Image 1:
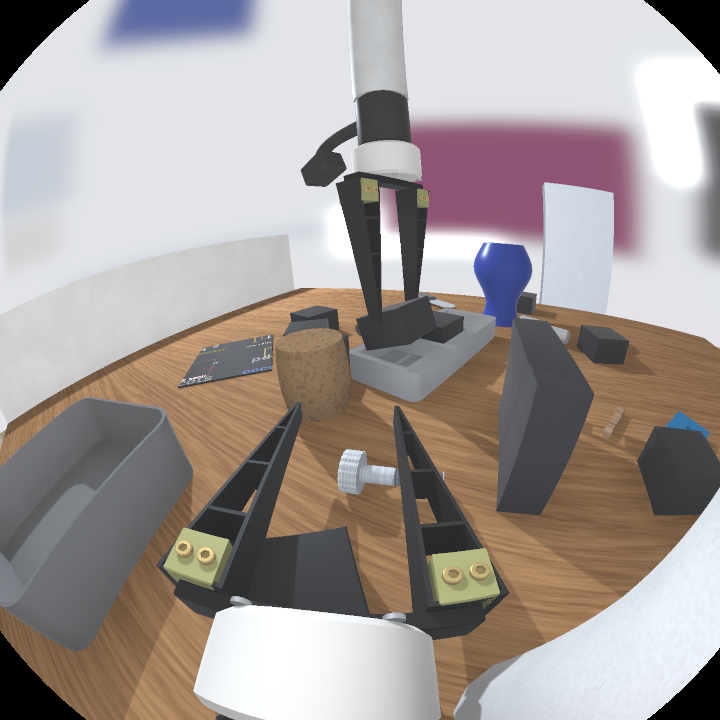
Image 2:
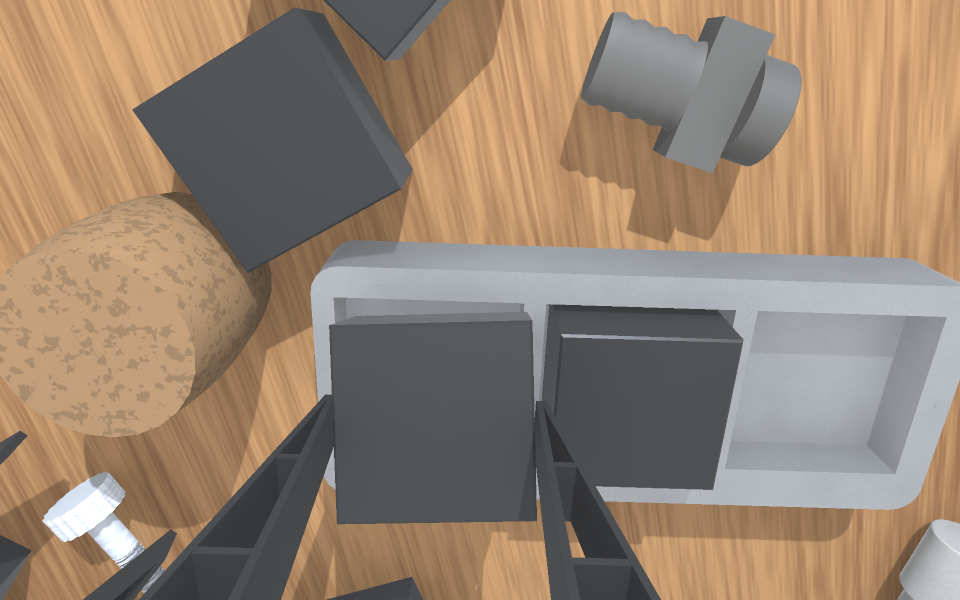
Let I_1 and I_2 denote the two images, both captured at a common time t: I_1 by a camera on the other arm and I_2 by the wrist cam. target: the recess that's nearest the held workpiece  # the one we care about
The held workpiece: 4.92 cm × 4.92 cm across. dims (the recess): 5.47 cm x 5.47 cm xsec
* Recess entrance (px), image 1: (399, 348)
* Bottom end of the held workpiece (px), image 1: (402, 338)
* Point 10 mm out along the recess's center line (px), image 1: (399, 338)
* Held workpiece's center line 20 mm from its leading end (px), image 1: (396, 318)
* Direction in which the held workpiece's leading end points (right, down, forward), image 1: [0.32, 0.92, 0.21]
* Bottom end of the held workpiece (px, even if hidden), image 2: (443, 398)
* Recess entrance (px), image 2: (428, 384)
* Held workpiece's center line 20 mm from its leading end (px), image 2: (437, 413)
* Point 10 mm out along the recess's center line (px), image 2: (426, 401)
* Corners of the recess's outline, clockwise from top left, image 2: (333, 297), (524, 303), (514, 462), (342, 457)
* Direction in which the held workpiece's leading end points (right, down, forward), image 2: [0.03, -0.05, 1.00]
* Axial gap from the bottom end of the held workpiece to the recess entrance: 8.1 mm
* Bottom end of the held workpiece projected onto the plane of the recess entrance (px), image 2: (445, 384)
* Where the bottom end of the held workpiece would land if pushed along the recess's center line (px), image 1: (402, 347)

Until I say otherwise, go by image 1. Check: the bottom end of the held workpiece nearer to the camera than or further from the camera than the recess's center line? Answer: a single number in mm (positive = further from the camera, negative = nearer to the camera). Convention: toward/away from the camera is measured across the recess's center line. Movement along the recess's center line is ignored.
4.1

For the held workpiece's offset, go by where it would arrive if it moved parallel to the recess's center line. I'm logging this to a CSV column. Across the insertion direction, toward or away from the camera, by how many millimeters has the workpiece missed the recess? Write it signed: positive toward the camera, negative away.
-4.1

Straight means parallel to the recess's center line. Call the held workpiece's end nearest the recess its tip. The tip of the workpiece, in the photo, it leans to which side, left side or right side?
right

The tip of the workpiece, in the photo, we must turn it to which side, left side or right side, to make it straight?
left

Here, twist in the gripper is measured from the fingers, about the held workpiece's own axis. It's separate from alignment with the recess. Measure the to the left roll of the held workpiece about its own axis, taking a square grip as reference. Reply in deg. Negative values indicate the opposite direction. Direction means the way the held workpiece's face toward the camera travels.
-3

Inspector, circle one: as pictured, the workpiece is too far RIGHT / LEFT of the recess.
Right

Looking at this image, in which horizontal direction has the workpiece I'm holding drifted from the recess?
To the right.

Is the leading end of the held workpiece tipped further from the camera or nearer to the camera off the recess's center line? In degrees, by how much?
Nearer, 10°

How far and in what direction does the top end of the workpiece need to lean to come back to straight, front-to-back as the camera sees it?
10° toward the camera

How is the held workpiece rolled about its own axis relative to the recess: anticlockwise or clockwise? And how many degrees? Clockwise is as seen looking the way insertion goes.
Anticlockwise, 4°

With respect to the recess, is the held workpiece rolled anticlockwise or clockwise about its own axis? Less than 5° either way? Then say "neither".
neither
